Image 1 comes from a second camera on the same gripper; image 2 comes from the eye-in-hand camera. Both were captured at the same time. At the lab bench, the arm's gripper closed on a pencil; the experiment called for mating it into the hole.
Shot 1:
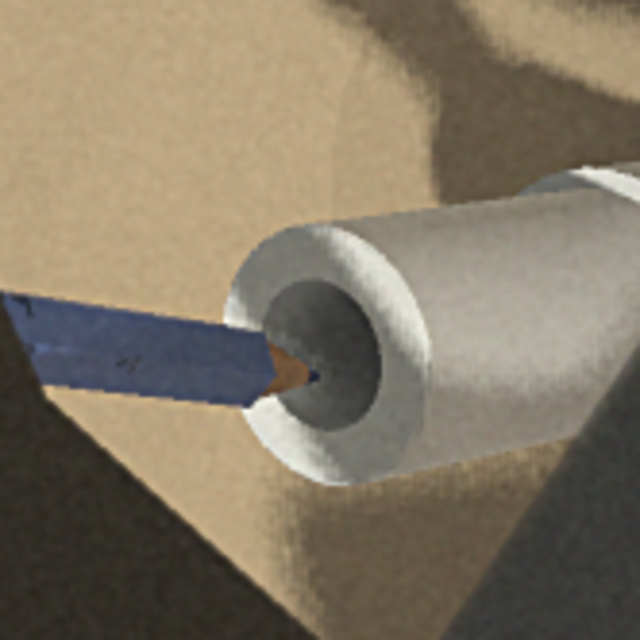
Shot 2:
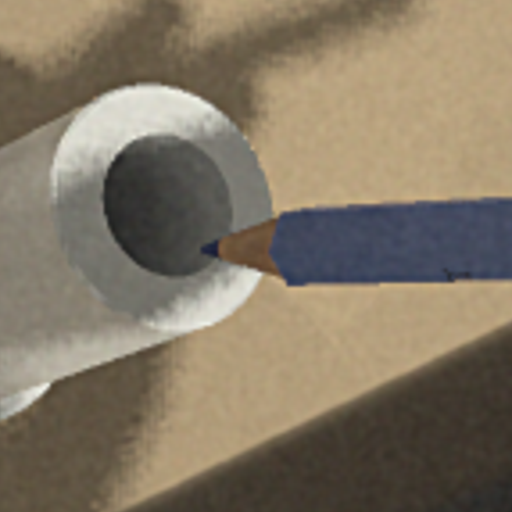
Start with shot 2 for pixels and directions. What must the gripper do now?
Tilt the pencil's rear end 14 deg toward the top of the picture and 6 deg toward the viewer, pivoting on its leading end. Shift the pencil 5 mm toward the top of the picture and 4 mm away from the viewer. Then guide it straight in.
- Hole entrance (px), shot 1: [318, 354]
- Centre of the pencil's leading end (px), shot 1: [317, 376]
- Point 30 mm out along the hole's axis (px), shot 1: [63, 399]
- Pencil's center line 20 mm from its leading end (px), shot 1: [173, 357]
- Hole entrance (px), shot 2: [169, 204]
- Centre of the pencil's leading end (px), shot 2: [203, 249]
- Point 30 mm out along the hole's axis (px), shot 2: [372, 116]
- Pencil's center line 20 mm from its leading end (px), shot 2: [377, 243]
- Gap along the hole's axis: 7 mm
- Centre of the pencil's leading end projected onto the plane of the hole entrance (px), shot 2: [157, 268]
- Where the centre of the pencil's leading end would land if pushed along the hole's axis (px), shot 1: [376, 365]
